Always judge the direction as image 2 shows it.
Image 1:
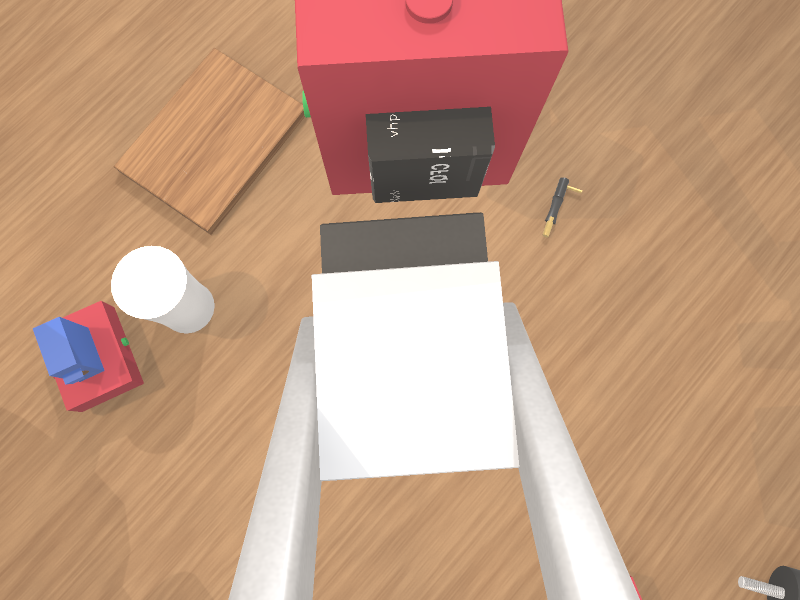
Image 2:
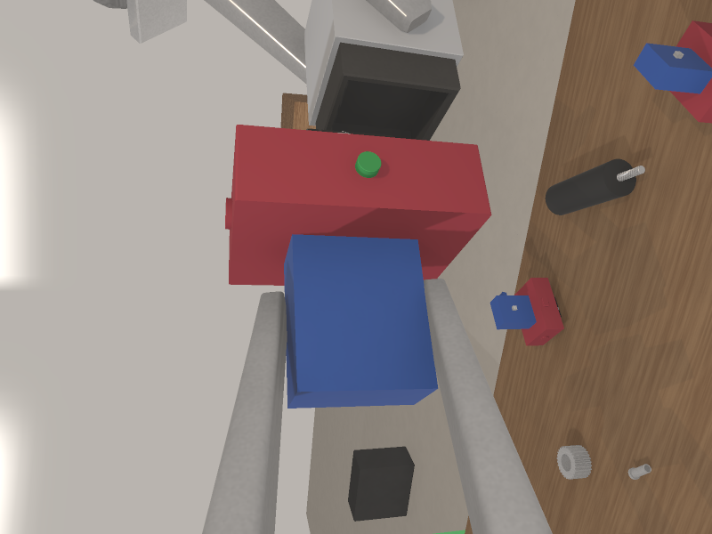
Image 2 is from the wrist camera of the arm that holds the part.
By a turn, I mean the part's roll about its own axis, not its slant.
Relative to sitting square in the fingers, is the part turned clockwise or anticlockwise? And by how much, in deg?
clockwise, 14.6°
